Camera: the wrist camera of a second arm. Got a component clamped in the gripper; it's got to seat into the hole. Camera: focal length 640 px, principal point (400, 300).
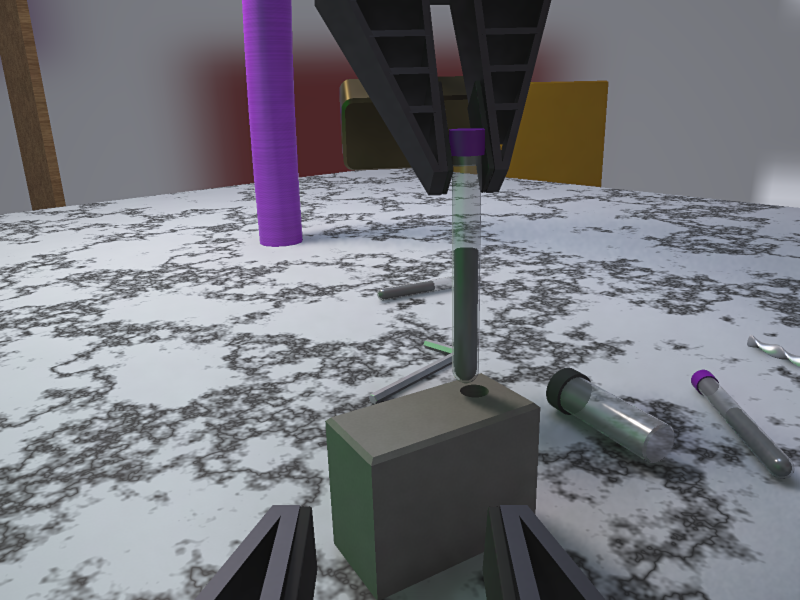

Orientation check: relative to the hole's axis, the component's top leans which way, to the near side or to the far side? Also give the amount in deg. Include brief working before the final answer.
If it were straight, the component would be seen about 65° from end-on
It's seen about 65° from end-on
Its top leans 65 - 65 = 0°
=> 0 degrees
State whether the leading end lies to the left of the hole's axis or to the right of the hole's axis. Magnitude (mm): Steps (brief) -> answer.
Leading end at (465, 381), hole at (474, 390)
Gap along the axis ≈ 3.8 mm
Pushed straight in, it lands at (465, 392)
Its miss has a component of 9.0 px left
Scale that way ≈ 3.05 px/mm
Offset = 9.0 / 3.05 = 3.0 mm
=> 3.0 mm left
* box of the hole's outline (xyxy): [460, 384, 488, 397]
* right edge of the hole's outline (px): (488, 391)
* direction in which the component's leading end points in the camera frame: [0.03, 0.95, 0.31]
